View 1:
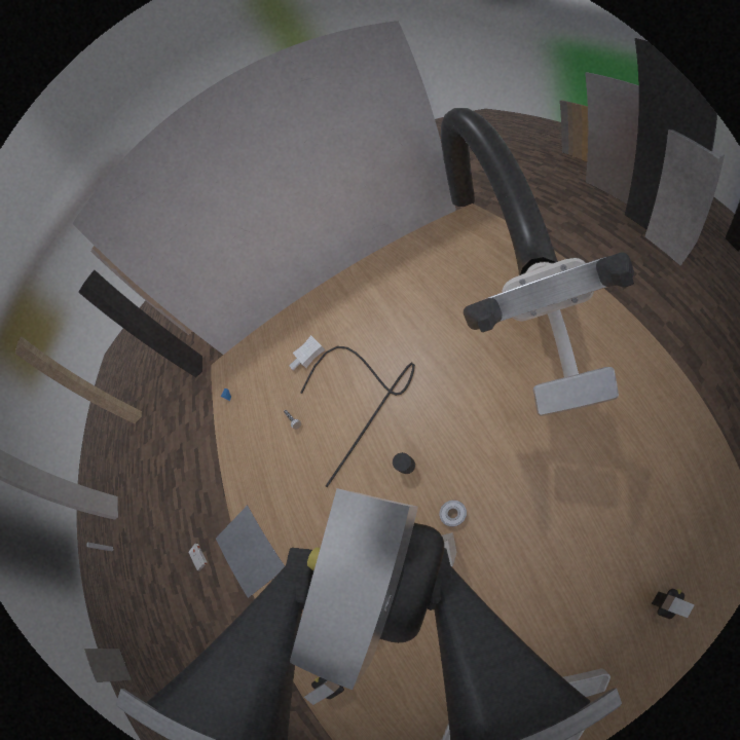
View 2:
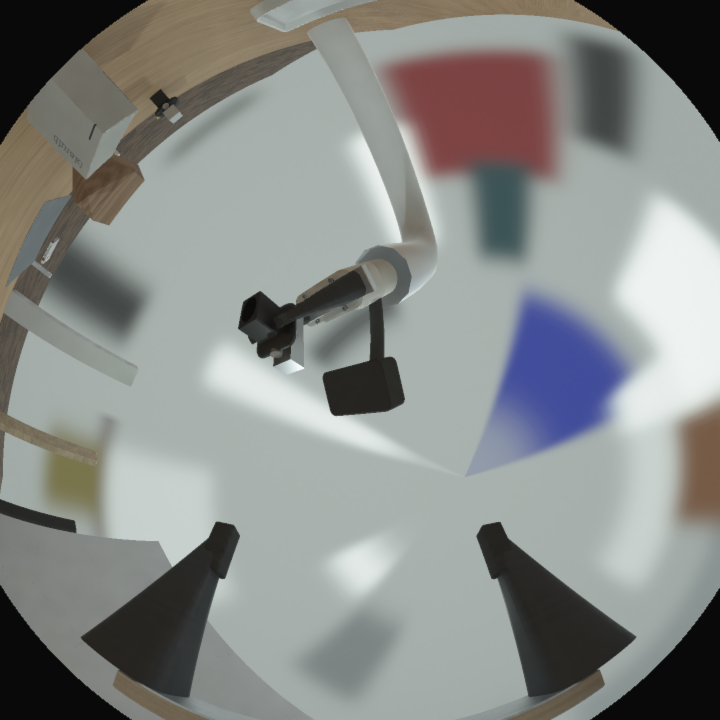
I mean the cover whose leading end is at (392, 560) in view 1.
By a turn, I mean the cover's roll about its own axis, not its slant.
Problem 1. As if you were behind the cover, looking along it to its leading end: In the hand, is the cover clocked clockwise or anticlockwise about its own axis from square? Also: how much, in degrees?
15 deg clockwise
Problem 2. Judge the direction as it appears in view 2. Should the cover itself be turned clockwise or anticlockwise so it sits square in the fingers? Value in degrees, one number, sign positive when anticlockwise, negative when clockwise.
-15
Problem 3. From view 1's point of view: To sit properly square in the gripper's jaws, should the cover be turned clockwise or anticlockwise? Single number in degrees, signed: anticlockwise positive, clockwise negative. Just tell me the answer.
15
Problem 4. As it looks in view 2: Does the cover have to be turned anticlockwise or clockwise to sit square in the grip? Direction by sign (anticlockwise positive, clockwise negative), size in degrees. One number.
-15
